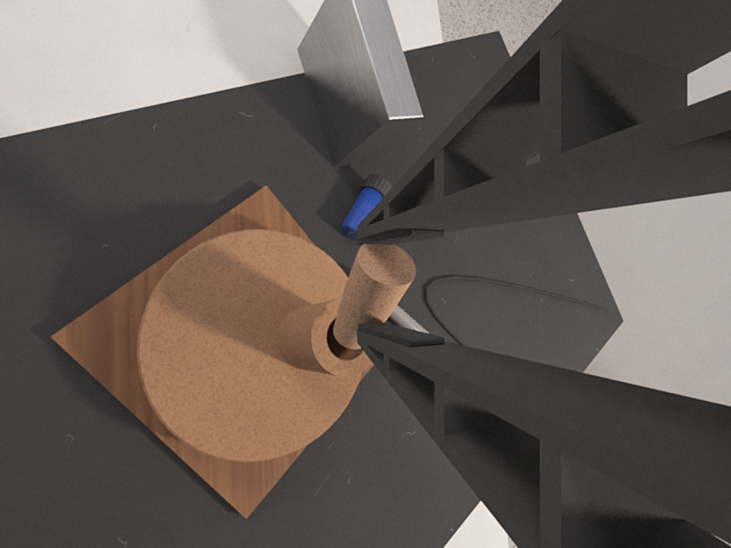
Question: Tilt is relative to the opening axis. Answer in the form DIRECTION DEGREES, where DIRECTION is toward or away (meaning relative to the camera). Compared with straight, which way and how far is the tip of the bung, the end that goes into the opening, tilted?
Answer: away 8
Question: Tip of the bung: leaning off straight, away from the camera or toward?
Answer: Away
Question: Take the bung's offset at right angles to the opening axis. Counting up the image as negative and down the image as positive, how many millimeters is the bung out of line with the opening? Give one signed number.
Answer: -2 mm
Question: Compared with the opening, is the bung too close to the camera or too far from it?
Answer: Too close
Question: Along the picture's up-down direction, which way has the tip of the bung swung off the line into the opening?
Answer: Downward
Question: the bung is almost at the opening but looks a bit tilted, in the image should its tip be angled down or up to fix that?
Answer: its tip should be angled up.
